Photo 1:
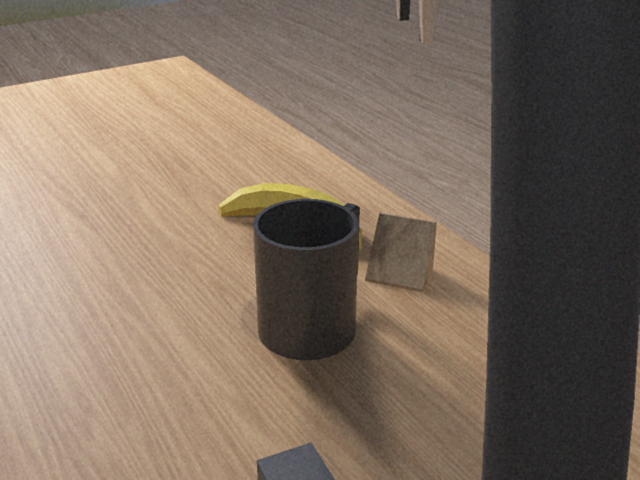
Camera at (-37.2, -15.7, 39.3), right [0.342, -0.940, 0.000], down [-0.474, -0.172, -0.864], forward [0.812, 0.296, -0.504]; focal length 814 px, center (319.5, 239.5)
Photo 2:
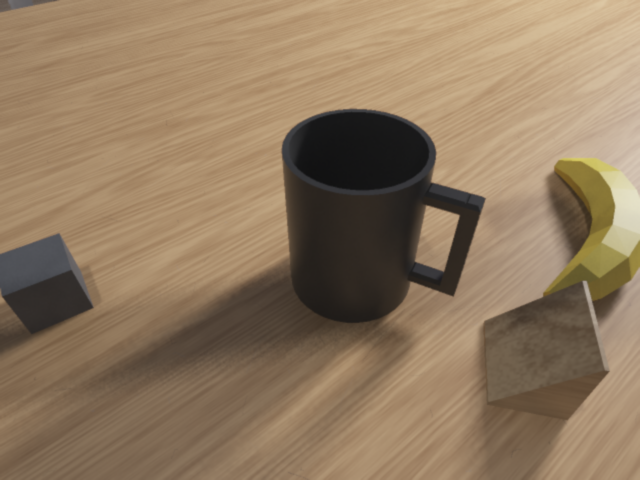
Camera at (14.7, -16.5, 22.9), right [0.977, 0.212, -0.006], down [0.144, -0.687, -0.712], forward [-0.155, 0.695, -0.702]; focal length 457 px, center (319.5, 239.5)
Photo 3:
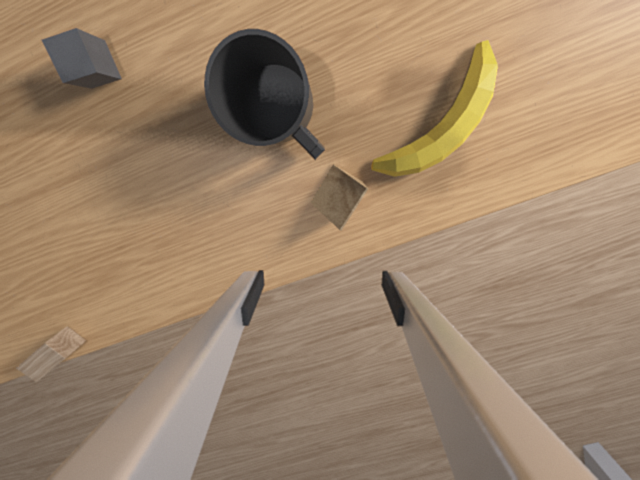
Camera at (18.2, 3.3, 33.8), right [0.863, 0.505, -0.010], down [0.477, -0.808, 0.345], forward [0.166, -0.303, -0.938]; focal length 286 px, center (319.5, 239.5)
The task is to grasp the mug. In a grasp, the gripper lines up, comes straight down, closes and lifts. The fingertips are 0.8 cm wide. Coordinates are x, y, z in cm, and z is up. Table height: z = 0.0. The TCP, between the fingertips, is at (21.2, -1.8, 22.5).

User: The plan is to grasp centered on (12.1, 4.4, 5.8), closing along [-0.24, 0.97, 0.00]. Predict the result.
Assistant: A finger hits the mug on the way in.
